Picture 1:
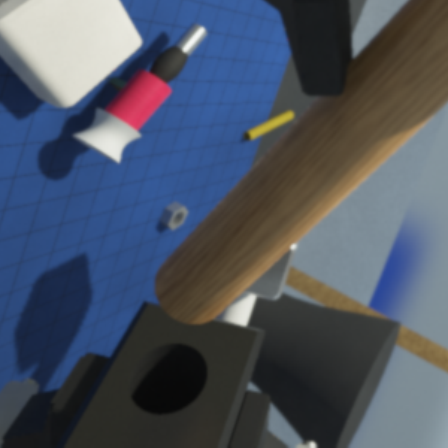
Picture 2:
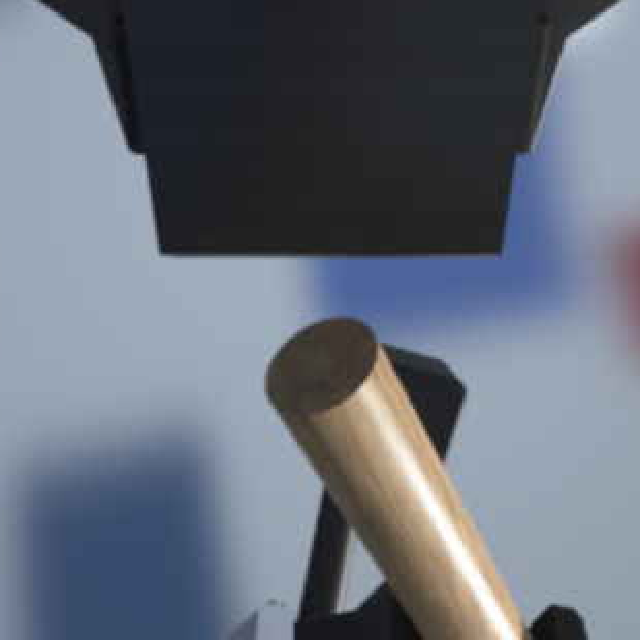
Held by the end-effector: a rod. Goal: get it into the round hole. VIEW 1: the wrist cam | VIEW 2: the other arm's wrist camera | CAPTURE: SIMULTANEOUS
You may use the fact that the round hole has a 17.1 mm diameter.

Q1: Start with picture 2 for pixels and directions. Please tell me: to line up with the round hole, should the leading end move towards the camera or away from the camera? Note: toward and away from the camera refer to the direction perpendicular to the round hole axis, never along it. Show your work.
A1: Picture 2: leading end at (320, 363), round hole at (318, 171)
Picture 1: leading end at (192, 286), round hole at (169, 377)
Let g be the gap along the axis, d the offset away from picture 2's camera, and s the offset to the right in picture 2
s ≈ 0.0 mm
In picture 2 it looks 26.3 mm out along the axis: 0.85 g - 0.53 d = 26.3
In picture 1 it looks 17.4 mm out along the axis: 0.49 g - 0.84 d - 0.24 s = 17.4
Solving: g = 28.3 mm, d = -4.2 mm
=> away
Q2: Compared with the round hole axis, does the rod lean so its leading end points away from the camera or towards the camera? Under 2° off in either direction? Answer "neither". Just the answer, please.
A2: neither
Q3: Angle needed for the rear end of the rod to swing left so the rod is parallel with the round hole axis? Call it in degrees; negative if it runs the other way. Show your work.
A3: Leading end at (320, 363)
50 mm back along its center line: (437, 563)
If it were straight, that would be at (322, 571)
The difference has a component of 113.3 px right
At about 5.88 px/mm, that's 113.3 / 5.88 = 19.3 mm
Its rear end leans asin(19.3 / 50) = 23° that way, so its leading end points left
=> 23
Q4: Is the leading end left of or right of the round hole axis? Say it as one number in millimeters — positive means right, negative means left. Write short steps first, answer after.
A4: Leading end at (320, 363), round hole at (318, 171)
Gap along the axis ≈ 28.2 mm
Pushed straight in, it lands at (318, 190)
Its miss has a component of 0.3 px right
Scale that way ≈ 8.36 px/mm
Offset = 0.3 / 8.36 = 0.0 mm
=> 0.0
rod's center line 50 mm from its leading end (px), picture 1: (329, 151)
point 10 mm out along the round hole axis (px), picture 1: (174, 352)
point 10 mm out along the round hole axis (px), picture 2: (318, 236)
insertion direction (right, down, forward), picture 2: [0.00, -0.87, -0.49]
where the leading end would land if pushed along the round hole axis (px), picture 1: (178, 359)
